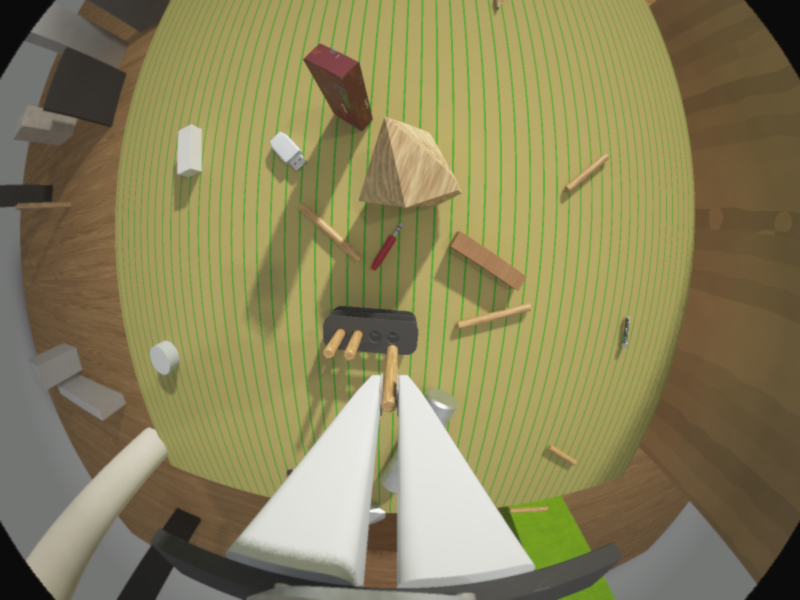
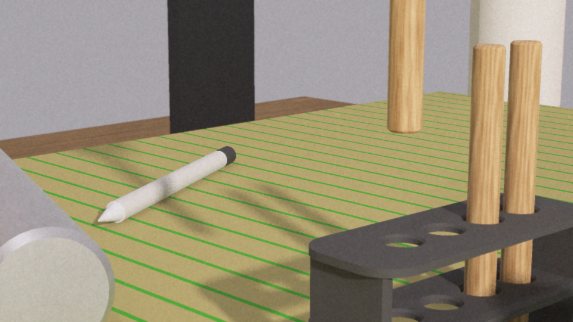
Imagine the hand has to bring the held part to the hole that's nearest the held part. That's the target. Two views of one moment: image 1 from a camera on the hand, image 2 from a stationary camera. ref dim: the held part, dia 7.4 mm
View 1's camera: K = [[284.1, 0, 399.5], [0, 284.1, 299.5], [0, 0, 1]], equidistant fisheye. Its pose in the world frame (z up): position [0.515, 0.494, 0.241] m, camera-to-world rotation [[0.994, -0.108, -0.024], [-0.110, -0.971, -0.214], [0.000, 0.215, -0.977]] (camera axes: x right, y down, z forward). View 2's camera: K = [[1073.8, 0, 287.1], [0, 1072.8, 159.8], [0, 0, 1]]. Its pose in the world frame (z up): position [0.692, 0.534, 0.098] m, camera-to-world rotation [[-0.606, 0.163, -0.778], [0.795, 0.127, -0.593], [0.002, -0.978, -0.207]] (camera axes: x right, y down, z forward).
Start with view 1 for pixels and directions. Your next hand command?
It's lined up and straight, so slide it straight in.
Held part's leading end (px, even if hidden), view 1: (392, 349)
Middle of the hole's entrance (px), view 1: (392, 338)
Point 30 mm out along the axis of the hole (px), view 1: (391, 353)
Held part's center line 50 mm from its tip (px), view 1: (390, 385)
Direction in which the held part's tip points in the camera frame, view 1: [0.00, -0.21, 0.98]
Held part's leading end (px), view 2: (404, 131)
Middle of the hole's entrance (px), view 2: (402, 240)
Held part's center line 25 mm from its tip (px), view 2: (407, 11)
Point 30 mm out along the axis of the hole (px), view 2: (405, 102)
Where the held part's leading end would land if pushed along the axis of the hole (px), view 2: (401, 240)
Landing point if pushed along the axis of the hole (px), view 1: (393, 338)
